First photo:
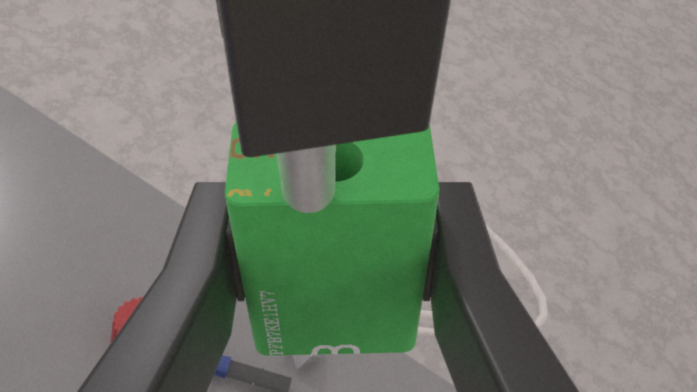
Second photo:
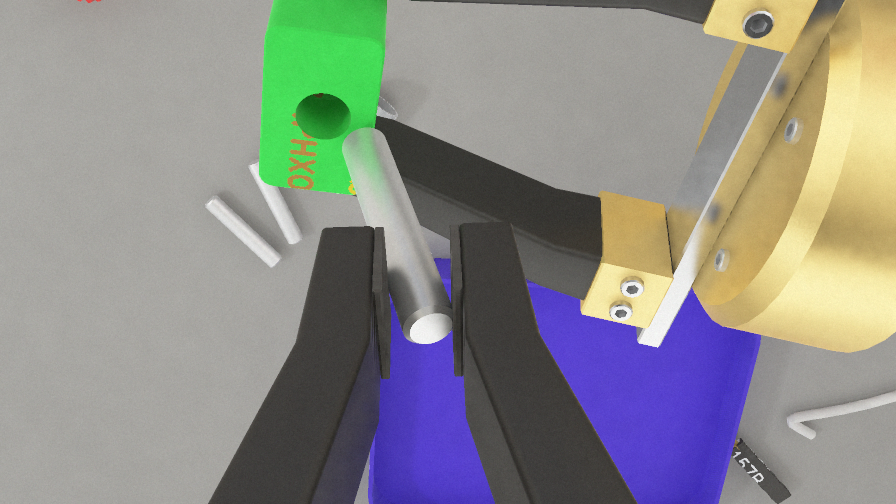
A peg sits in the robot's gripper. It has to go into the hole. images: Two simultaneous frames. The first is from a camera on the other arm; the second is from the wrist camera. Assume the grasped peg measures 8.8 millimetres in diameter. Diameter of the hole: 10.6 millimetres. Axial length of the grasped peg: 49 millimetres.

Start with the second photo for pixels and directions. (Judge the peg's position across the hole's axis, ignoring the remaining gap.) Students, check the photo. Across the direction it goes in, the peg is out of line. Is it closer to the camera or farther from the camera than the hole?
Farther
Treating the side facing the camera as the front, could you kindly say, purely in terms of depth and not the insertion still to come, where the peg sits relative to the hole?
Behind it
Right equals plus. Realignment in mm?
-8.1 mm
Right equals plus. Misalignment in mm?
8.1 mm
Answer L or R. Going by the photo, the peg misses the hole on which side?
R
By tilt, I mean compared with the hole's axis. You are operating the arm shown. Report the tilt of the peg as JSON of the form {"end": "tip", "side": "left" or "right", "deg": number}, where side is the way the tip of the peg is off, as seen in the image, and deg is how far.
{"end": "tip", "side": "left", "deg": 15}
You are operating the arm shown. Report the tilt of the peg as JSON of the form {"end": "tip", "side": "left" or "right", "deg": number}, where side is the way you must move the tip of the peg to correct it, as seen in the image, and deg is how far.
{"end": "tip", "side": "right", "deg": 15}
